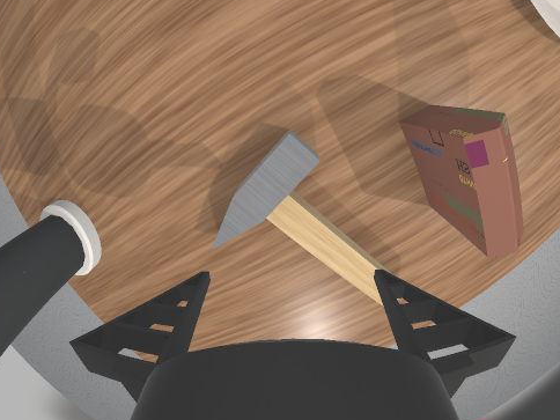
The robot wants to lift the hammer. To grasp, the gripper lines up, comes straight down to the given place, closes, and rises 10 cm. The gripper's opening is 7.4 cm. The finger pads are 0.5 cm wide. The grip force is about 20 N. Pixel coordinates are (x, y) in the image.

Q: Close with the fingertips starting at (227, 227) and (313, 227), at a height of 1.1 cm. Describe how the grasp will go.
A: A finger hits the hammer on the way in.
